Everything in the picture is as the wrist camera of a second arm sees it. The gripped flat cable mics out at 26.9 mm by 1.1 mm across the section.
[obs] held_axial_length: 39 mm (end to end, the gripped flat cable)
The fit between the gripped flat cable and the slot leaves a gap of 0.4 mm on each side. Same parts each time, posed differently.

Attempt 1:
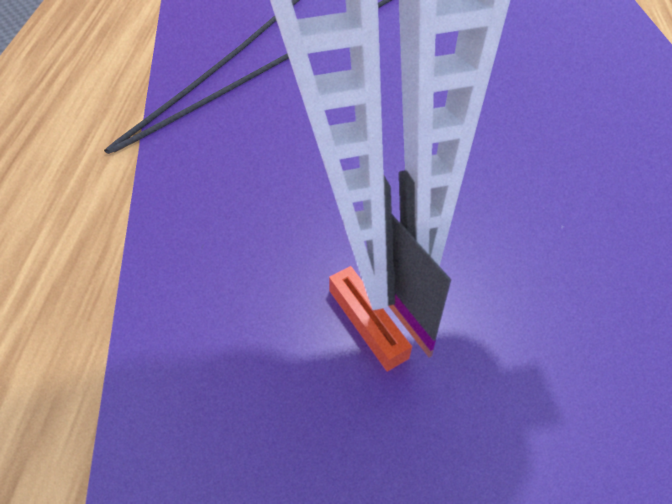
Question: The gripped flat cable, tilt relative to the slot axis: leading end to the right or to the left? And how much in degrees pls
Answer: Right, 1 degree

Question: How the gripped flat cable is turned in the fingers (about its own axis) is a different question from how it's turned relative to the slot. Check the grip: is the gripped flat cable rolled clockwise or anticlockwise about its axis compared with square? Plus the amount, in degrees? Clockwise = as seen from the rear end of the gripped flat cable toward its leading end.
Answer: Anticlockwise, 19 degrees

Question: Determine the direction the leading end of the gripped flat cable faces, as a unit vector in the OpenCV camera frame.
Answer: [0.02, 0.61, 0.79]

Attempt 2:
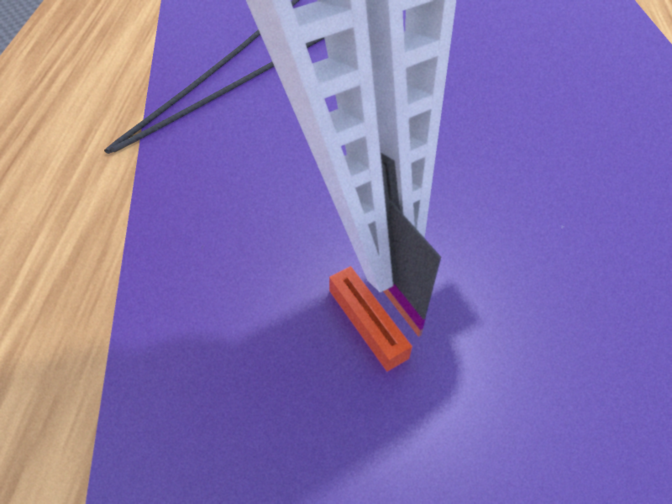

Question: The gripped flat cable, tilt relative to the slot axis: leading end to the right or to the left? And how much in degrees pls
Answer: 0 degrees

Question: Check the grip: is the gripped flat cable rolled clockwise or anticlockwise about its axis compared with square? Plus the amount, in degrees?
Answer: 0 degrees

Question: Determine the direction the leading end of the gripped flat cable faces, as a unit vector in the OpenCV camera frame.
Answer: [0.00, 0.60, 0.80]

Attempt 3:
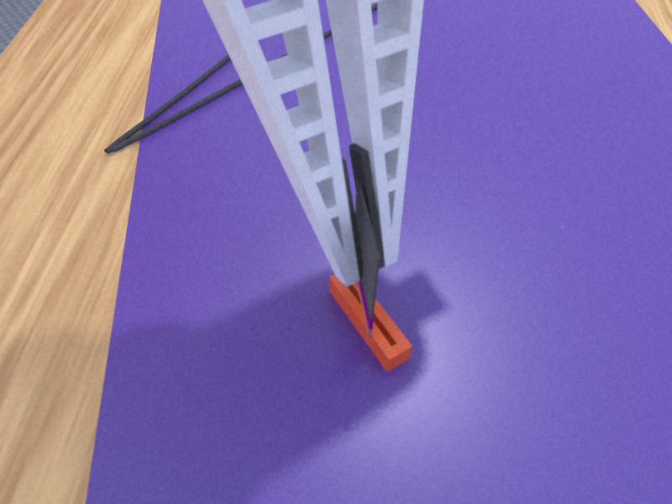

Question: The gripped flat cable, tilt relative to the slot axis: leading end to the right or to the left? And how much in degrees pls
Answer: 0 degrees

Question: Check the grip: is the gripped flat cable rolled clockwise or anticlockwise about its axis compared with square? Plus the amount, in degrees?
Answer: Clockwise, 22 degrees

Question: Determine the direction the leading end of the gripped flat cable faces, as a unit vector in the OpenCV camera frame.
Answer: [0.00, 0.60, 0.80]

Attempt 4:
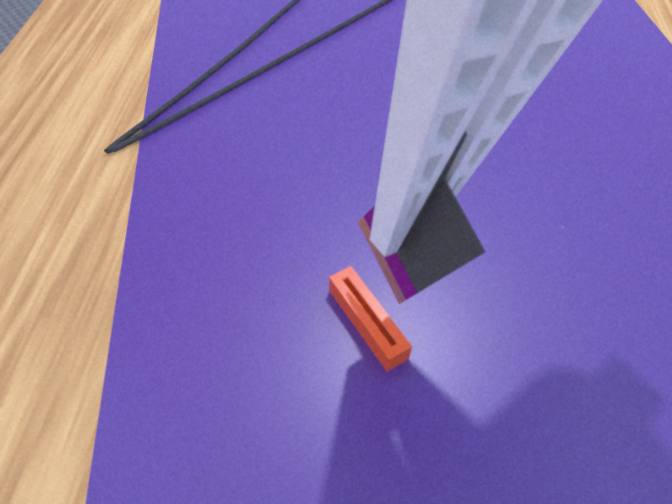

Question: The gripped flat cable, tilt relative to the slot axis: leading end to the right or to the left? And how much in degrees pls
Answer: Left, 24 degrees

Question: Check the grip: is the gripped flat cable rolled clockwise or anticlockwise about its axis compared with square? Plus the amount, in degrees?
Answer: Clockwise, 2 degrees

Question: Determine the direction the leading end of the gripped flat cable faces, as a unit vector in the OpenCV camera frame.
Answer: [-0.39, 0.37, 0.84]

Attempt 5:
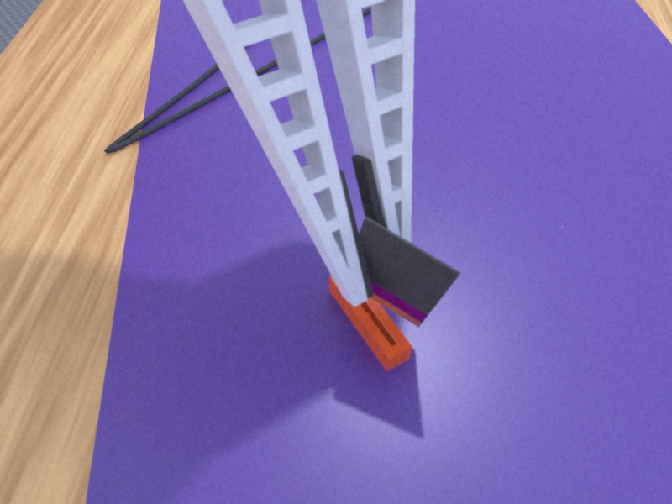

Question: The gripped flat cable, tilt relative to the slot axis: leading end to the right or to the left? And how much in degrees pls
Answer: Left, 8 degrees

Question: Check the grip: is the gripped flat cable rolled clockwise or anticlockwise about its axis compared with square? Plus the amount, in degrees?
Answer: Anticlockwise, 28 degrees

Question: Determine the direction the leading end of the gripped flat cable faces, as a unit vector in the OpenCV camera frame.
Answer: [-0.11, 0.44, 0.89]

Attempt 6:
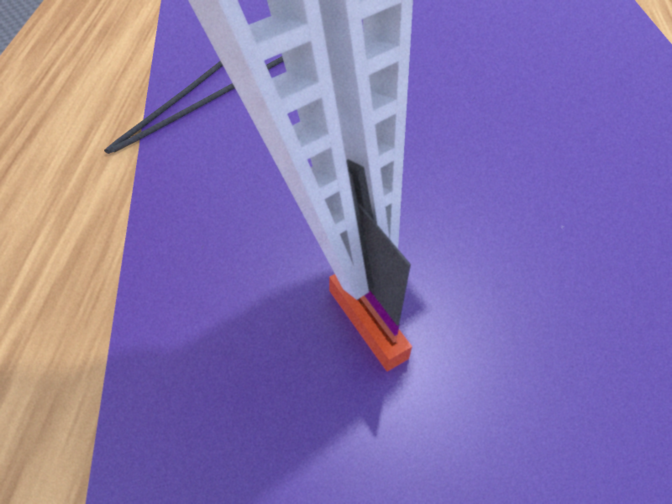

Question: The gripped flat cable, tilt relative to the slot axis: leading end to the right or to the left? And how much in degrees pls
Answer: 0 degrees

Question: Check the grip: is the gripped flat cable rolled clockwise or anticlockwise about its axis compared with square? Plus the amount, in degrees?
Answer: Clockwise, 6 degrees

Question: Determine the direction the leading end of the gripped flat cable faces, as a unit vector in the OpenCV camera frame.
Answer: [0.00, 0.60, 0.80]

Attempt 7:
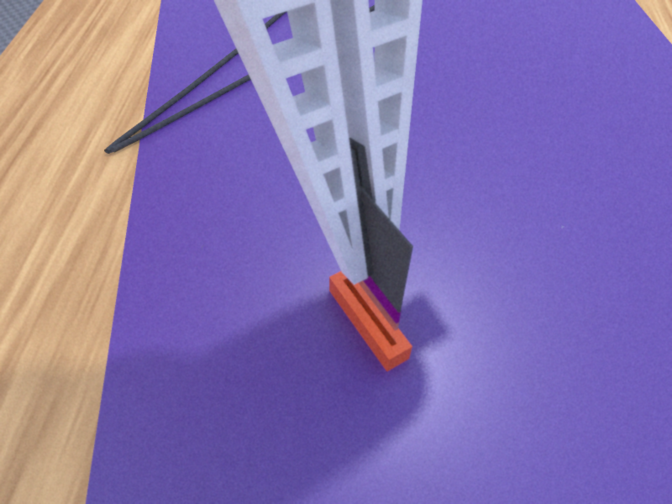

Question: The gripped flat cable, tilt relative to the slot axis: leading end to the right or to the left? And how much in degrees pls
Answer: 0 degrees

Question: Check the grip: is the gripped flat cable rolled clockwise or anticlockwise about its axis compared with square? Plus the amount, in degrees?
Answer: 0 degrees

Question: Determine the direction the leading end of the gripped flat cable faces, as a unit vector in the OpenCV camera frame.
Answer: [0.00, 0.60, 0.80]

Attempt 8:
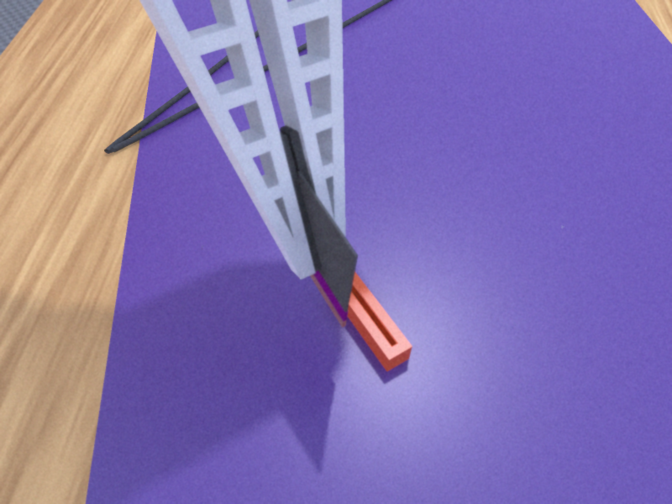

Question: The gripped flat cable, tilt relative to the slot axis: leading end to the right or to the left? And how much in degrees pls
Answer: Left, 3 degrees

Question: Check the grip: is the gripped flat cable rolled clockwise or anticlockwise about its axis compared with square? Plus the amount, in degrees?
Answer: 0 degrees

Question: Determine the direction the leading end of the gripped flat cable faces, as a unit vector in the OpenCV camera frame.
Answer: [-0.06, 0.51, 0.86]
